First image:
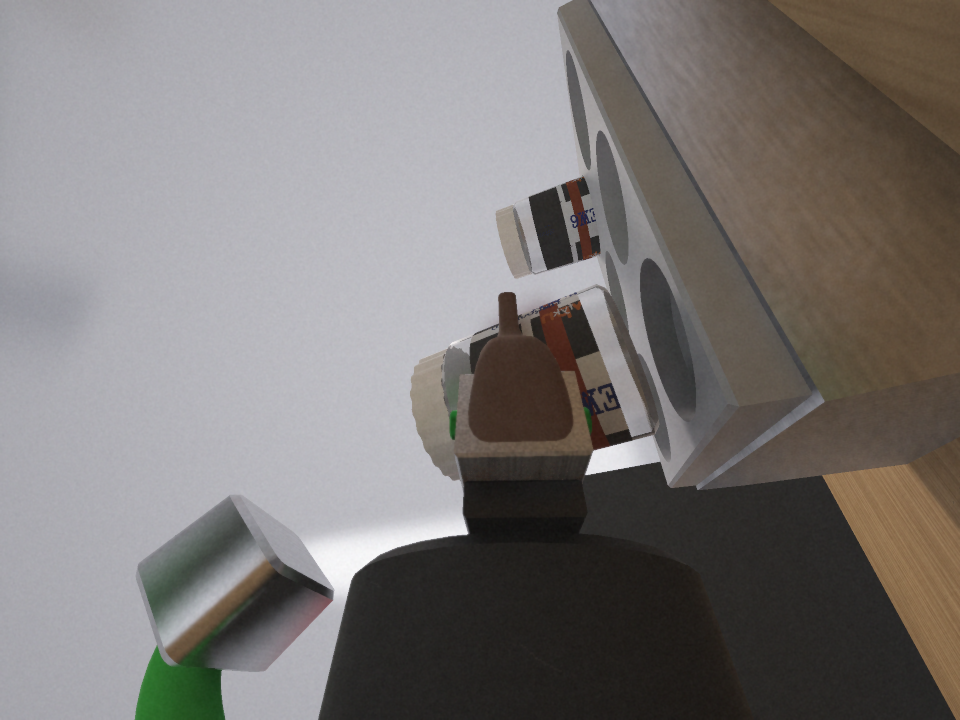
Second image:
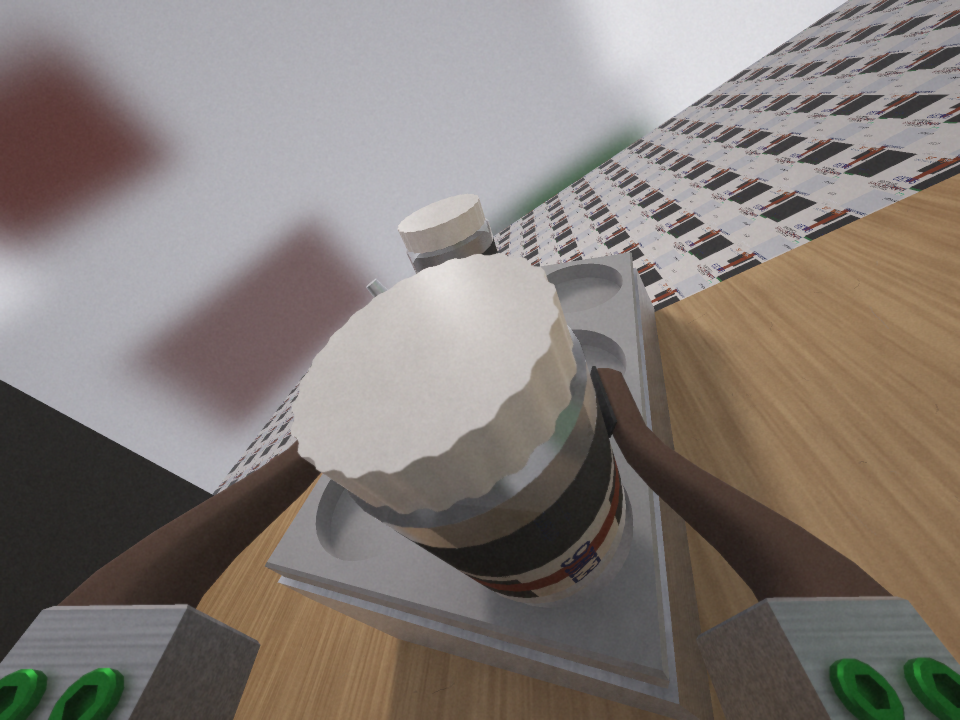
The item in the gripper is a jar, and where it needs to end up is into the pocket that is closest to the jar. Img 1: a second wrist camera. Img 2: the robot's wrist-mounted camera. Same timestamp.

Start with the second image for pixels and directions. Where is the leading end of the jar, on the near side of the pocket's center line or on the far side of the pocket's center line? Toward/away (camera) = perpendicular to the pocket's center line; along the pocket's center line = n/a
Near side
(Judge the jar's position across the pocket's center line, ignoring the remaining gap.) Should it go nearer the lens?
No
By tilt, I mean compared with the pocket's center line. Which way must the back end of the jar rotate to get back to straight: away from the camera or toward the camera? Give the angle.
Away from the camera, 2°
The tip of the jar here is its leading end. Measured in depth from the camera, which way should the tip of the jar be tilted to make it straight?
Toward the camera
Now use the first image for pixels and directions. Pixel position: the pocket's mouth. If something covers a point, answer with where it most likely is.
(663, 339)
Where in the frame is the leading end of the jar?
(629, 355)
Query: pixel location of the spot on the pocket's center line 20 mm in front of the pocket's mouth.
(598, 354)
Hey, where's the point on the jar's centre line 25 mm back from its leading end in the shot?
(555, 380)
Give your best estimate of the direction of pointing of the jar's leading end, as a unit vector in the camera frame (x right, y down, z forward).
[0.89, -0.34, -0.30]
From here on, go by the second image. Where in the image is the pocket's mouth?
(544, 510)
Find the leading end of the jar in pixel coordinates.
(533, 500)
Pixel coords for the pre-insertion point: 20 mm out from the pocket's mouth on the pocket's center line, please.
(530, 477)
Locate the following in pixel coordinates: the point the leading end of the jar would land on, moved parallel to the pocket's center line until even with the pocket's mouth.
(540, 517)
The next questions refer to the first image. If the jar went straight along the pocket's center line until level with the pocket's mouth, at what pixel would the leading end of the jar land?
(665, 347)
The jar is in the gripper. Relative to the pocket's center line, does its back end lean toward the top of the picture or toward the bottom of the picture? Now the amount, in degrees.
7° down
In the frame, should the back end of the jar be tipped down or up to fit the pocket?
up
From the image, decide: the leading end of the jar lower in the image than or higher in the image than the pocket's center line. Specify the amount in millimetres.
2.6 mm lower
